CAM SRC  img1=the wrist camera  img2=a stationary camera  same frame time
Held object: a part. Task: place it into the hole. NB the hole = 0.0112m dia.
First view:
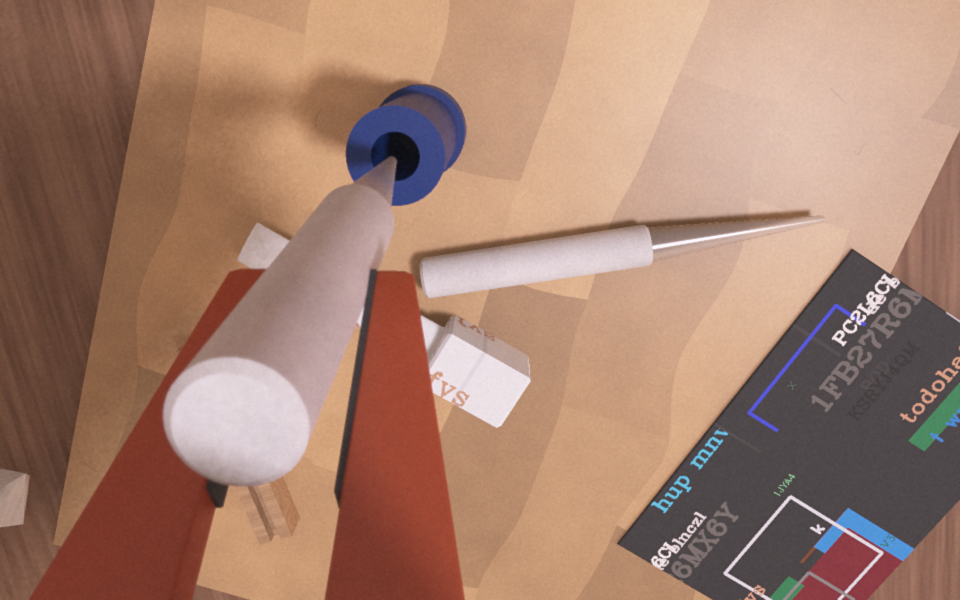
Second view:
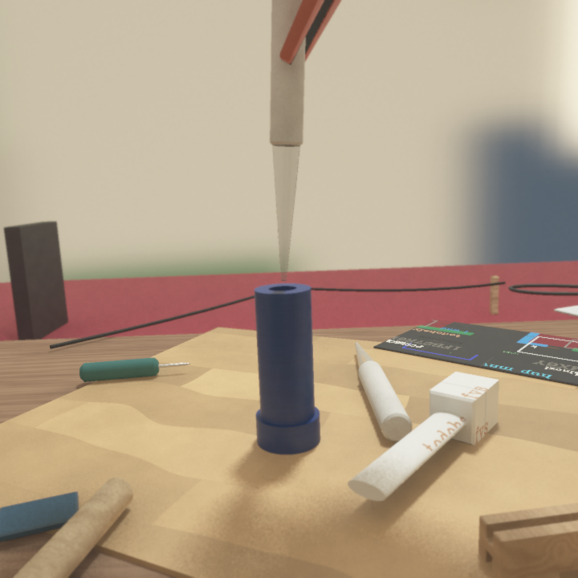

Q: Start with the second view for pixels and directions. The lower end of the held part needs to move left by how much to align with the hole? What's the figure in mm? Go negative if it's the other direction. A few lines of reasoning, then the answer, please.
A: Tip at (283, 280), hole at (282, 288)
Gap along the axis ≈ 3.2 mm
Pushed straight in, it lands at (284, 288)
Its miss has a component of 1.4 px right
Scale that way ≈ 2.52 px/mm
Offset = 1.4 / 2.52 = 0.6 mm
=> 0.6
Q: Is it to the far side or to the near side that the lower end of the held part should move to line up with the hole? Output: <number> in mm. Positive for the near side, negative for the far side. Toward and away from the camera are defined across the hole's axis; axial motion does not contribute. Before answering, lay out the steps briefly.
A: Tip at (283, 280), hole at (282, 288)
Gap along the axis ≈ 3.2 mm
Pushed straight in, it lands at (284, 288)
Its miss has a component of 0.2 px to the near side
Scale that way ≈ 0.46 px/mm
Offset = 0.2 / 0.46 = 0.4 mm
=> -0.4
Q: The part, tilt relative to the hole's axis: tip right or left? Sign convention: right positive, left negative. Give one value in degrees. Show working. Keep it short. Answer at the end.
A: Tip at (283, 280)
50 mm back along its center line: (286, 150)
If it were straight, that would be at (278, 150)
The difference has a component of 7.6 px right
At about 2.64 px/mm, that's 7.6 / 2.64 = 2.9 mm
Its rear end leans asin(2.9 / 50) = 3° that way, so its tip points left
=> -3
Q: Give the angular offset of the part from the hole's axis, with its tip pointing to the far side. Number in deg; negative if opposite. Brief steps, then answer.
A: If it were straight, the part would be seen about 80° from end-on
It's seen about 81° from end-on
Its rear end leans 81 - 80 = 1° to the far side, so its tip points to the near side
=> -1
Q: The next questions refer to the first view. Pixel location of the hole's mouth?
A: (395, 156)
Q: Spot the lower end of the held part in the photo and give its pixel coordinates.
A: (391, 161)
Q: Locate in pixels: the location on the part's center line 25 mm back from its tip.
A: (377, 185)
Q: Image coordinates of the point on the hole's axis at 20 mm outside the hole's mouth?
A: (382, 169)
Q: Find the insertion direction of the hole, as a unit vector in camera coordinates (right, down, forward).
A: [0.03, -0.29, 0.96]
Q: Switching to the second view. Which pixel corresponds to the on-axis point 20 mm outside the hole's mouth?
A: (280, 238)
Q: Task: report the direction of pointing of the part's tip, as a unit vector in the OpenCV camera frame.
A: [-0.02, 0.98, 0.18]
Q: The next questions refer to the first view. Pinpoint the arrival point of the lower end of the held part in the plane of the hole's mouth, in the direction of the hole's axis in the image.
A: (393, 159)
